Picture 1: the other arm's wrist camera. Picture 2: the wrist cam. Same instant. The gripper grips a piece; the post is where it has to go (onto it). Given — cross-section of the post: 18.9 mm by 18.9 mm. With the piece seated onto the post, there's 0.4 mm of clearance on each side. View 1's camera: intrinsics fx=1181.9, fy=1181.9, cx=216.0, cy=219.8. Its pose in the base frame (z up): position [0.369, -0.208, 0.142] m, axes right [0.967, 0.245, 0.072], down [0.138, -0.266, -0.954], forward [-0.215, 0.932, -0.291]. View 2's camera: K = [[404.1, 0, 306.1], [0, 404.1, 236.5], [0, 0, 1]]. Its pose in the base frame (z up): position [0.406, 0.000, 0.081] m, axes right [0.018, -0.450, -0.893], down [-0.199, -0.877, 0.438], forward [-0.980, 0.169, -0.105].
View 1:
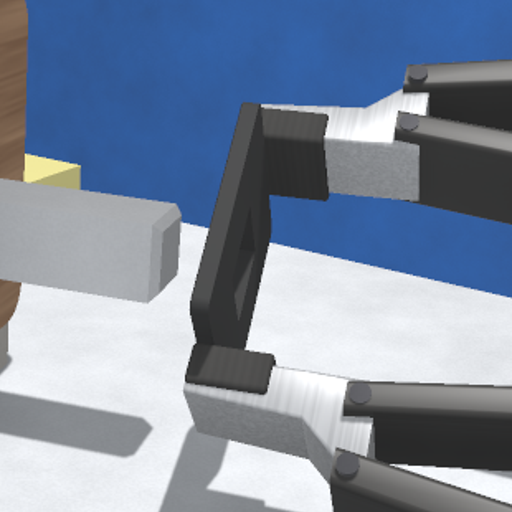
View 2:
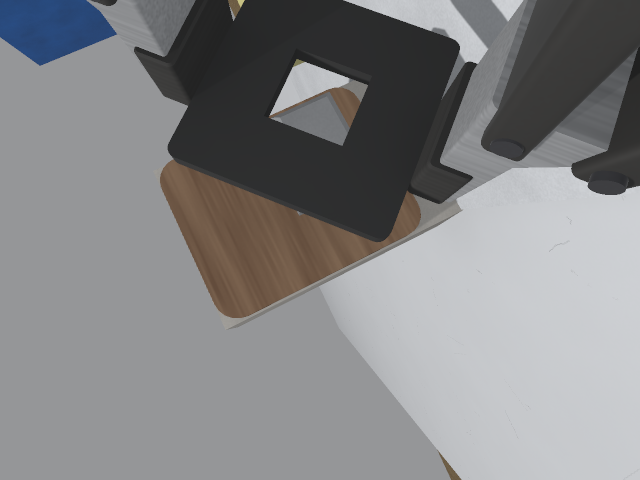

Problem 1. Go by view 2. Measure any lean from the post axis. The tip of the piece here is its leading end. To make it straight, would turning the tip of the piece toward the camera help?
No

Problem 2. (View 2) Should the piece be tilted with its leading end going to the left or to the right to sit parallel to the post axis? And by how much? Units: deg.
1° left

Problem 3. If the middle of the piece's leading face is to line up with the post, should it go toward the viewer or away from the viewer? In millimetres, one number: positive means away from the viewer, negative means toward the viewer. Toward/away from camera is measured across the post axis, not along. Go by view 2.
0.3

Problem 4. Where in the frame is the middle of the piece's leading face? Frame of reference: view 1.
x=227, y=262

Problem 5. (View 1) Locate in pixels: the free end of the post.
x=170, y=253

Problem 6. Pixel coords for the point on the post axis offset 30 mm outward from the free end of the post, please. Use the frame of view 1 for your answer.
x=295, y=273

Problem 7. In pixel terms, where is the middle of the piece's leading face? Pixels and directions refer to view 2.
x=318, y=104

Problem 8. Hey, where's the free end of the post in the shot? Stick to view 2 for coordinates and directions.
x=315, y=128

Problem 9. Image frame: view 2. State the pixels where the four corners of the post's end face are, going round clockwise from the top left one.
x=279, y=117, x=326, y=96, x=351, y=140, x=303, y=162

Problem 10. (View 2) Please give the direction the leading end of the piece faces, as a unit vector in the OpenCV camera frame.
[-0.01, 0.22, 0.97]

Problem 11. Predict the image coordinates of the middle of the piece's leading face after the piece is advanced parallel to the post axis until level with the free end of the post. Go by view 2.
x=315, y=129

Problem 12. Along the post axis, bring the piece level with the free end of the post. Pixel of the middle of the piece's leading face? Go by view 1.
x=170, y=253

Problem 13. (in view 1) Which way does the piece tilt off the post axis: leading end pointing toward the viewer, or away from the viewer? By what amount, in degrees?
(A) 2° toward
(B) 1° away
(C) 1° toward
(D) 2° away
A

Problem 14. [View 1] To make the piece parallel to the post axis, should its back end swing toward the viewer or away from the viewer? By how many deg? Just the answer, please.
2° toward
